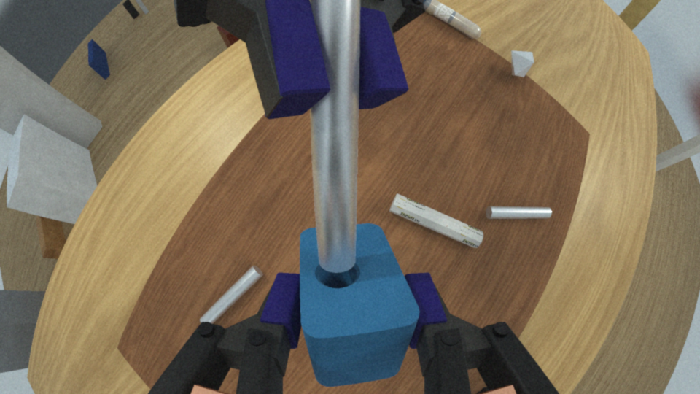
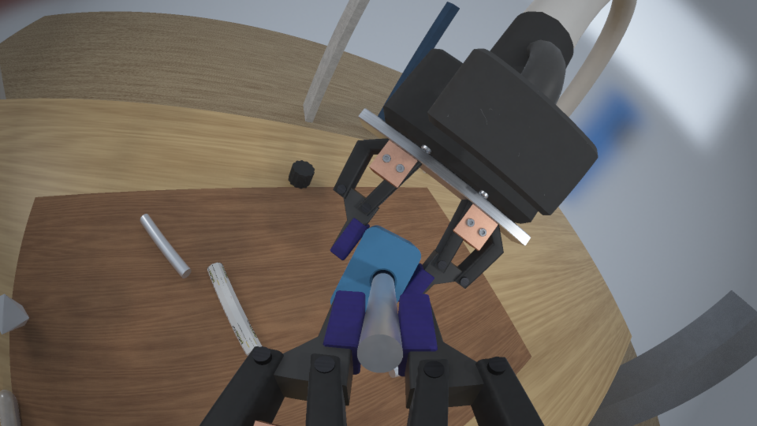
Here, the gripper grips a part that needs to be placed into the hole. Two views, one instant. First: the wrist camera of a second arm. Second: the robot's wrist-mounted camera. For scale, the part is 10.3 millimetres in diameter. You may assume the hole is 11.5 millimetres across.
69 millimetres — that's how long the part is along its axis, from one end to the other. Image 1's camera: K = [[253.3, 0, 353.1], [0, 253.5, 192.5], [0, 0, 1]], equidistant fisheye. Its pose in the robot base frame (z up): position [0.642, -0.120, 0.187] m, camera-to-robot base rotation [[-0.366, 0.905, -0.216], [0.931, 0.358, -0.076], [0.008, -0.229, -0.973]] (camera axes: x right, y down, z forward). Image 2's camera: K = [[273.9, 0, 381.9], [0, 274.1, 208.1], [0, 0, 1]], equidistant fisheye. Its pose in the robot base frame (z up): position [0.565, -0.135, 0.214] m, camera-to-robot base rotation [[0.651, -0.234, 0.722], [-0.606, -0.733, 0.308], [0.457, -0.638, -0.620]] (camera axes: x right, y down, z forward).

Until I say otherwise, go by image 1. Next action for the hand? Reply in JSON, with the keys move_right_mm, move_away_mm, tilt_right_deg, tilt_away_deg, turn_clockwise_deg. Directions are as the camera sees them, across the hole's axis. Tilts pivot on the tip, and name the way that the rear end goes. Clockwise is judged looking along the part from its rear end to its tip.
{"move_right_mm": 0.0, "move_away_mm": 0.0, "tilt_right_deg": 0, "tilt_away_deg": 0, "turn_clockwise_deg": 0}

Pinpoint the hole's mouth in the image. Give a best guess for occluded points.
[337, 271]

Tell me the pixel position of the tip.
[337, 260]

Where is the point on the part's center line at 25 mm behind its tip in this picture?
[335, 177]

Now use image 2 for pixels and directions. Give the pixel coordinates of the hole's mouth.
[383, 281]

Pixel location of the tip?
[383, 283]

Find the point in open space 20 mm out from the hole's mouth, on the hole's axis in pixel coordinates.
[382, 292]

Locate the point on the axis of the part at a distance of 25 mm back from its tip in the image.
[382, 299]

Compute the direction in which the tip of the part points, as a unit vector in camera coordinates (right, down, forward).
[0.01, 0.04, 1.00]

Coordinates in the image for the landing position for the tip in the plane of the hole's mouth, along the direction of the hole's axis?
[383, 281]

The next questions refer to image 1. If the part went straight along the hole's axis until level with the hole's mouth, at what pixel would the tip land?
[337, 271]
